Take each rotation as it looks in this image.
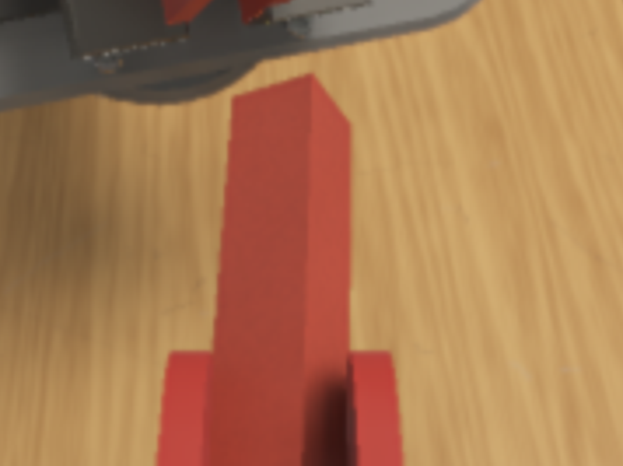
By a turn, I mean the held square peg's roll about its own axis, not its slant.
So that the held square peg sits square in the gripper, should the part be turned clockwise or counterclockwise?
Clockwise

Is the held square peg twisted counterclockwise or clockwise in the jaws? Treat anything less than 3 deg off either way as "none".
Counterclockwise
